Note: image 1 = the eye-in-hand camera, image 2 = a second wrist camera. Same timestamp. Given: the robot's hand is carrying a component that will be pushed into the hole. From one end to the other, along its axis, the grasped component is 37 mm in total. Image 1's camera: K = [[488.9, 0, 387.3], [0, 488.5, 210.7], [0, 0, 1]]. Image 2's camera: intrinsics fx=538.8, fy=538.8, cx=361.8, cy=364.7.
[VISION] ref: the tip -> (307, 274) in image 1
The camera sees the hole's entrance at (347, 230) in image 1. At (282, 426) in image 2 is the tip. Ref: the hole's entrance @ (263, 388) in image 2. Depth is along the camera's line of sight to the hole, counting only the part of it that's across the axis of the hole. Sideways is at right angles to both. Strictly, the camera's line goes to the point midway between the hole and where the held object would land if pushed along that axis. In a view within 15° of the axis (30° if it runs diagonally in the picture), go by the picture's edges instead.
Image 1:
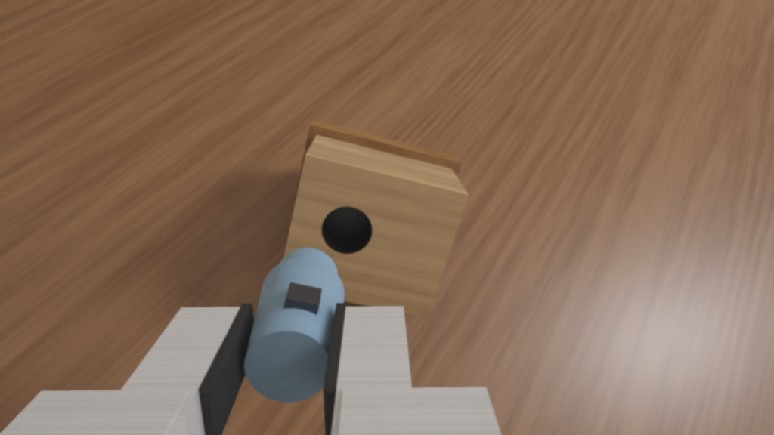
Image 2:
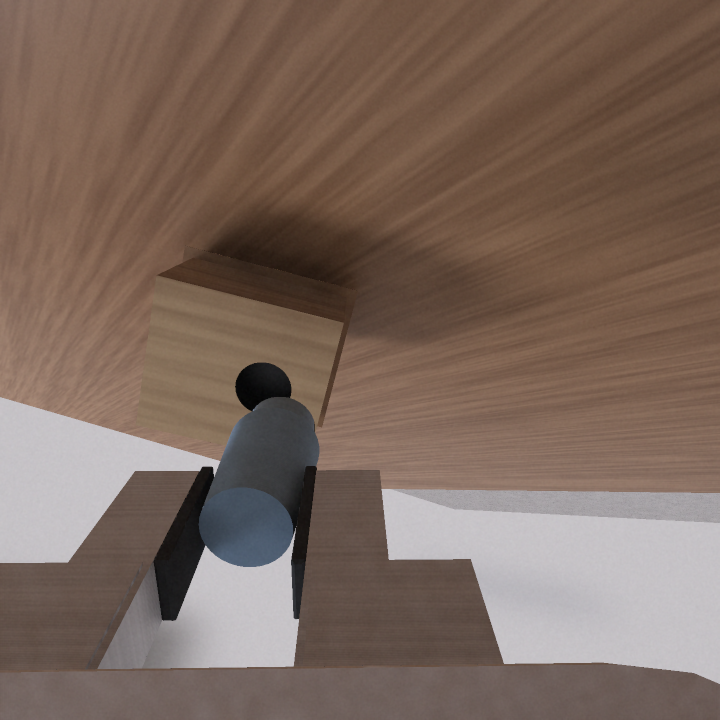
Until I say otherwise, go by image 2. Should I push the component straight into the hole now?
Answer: Not yet. Move the component 8 mm left and 5 mm away from the camera. Then slide it straight in.
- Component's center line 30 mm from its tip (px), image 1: (292, 343)
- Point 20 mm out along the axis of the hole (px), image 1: (343, 258)
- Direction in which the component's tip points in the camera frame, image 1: [-0.06, -0.32, 0.95]
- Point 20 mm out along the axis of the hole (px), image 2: (249, 420)
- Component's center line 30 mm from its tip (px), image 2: (255, 502)
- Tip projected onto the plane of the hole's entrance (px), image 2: (295, 384)
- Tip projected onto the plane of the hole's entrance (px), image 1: (317, 235)
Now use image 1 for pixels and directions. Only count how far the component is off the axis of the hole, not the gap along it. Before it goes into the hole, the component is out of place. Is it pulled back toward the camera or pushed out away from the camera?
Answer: Pushed out
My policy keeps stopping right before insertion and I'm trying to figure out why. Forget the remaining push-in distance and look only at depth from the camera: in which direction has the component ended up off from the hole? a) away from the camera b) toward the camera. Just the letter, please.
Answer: a
